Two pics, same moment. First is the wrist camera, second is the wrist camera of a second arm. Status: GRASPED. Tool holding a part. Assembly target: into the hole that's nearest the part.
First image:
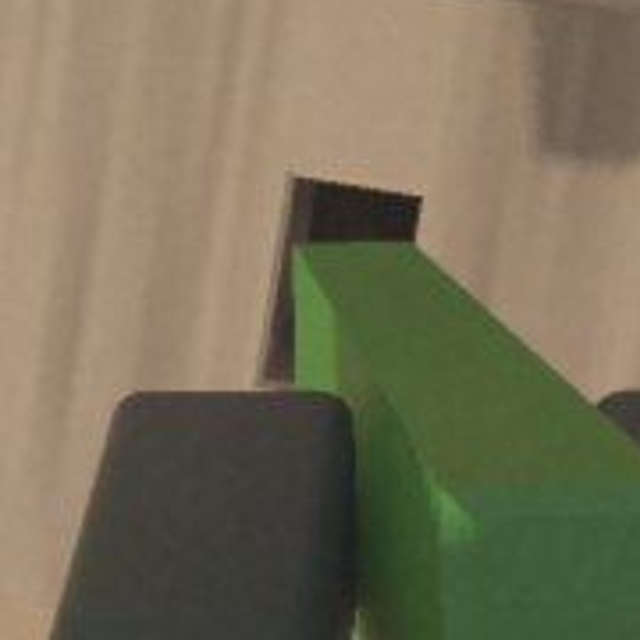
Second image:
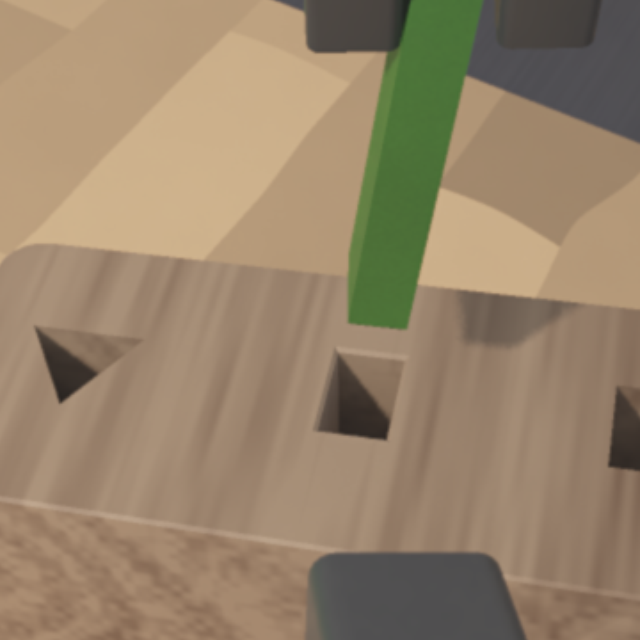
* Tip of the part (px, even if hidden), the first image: (352, 344)
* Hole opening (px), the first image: (342, 289)
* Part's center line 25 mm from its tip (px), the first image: (390, 407)
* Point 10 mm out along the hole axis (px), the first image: (334, 311)
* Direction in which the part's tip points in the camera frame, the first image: [-0.13, -0.06, 0.99]
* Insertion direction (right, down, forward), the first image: [0.02, -0.10, 0.99]
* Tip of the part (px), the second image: (376, 296)
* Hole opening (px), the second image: (361, 392)
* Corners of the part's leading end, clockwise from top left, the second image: (353, 264), (398, 269), (399, 329), (353, 324)
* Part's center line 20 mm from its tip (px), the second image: (398, 189)
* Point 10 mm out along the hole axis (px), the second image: (361, 347)
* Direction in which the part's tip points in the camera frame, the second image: [-0.05, 0.72, 0.69]
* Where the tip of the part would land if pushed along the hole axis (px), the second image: (374, 394)
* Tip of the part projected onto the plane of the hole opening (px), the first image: (366, 294)

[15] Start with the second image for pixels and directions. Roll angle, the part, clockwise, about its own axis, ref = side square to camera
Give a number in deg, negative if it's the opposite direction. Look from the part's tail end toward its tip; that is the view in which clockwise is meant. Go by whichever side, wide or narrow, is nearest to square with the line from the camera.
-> -8

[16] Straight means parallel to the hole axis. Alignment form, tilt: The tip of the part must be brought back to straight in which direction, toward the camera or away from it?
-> The tip must be brought back 2° away from the camera.

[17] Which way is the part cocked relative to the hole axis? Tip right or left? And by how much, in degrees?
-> 8° left

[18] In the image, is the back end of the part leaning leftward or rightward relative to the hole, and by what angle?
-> Rightward, 8°

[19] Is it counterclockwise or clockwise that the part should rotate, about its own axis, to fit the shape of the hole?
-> Clockwise

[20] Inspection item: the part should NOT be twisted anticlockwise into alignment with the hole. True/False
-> True

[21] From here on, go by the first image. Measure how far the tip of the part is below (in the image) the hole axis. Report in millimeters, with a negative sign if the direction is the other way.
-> +0.4
